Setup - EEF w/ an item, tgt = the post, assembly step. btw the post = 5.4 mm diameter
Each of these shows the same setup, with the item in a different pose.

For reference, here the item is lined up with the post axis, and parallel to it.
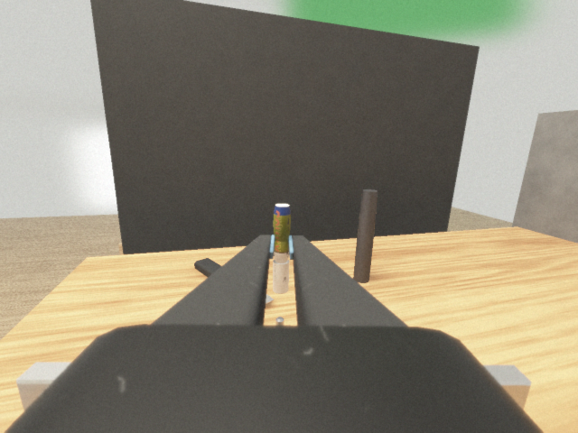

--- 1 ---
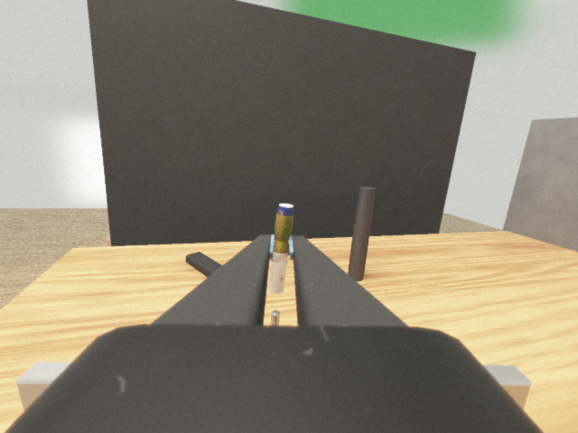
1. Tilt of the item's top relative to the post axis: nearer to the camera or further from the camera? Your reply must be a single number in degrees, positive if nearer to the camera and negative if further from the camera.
0
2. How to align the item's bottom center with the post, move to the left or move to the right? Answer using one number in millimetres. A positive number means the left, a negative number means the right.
-0.6
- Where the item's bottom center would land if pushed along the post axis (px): [275, 307]

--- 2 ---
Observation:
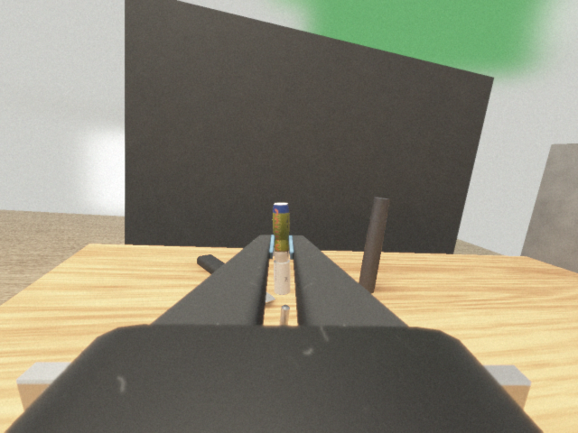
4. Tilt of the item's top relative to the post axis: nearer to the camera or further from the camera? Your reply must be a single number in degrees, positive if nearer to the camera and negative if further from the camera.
-1
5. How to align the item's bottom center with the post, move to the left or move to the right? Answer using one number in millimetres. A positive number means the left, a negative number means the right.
-3.2
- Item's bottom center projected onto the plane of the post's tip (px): [280, 303]

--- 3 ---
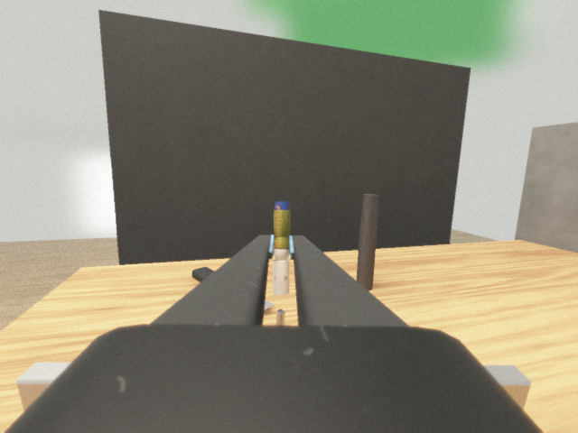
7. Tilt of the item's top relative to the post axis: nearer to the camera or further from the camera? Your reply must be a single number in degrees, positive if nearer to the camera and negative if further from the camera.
-11
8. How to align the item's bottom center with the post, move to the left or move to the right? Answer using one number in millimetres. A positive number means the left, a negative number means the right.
0.0
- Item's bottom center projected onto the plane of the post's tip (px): [280, 311]
